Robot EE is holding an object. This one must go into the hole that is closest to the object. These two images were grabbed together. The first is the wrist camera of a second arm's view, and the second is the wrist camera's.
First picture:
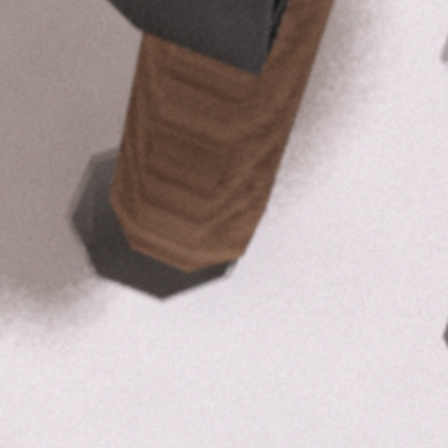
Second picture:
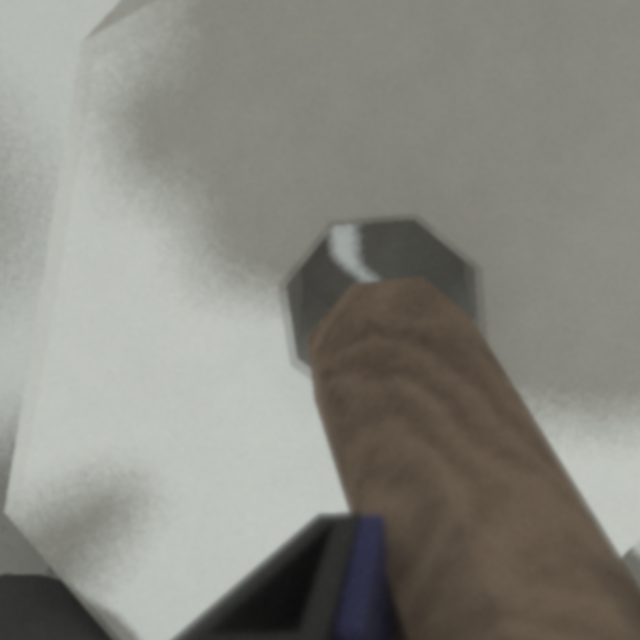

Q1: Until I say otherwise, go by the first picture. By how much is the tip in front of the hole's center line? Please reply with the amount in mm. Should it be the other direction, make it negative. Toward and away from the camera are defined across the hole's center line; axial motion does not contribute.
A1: 1

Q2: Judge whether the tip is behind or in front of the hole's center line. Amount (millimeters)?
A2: In front, 1 mm
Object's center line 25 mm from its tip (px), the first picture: (217, 91)
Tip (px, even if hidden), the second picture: (391, 355)
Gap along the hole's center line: 4 mm
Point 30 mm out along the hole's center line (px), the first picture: (176, 100)
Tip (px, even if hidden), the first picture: (186, 210)
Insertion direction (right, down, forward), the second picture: [-0.12, -0.54, 0.83]
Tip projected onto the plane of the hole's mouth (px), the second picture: (390, 343)

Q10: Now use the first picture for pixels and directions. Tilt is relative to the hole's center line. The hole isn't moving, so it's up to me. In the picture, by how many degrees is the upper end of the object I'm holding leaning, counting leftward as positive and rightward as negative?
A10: -3°
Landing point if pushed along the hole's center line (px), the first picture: (184, 222)

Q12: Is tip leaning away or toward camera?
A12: toward
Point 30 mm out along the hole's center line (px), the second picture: (392, 429)
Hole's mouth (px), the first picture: (160, 215)
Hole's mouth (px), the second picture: (385, 317)

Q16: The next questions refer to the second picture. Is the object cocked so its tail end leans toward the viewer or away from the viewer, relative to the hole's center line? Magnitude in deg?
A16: Away, 1°

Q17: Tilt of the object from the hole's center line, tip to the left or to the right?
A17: Left
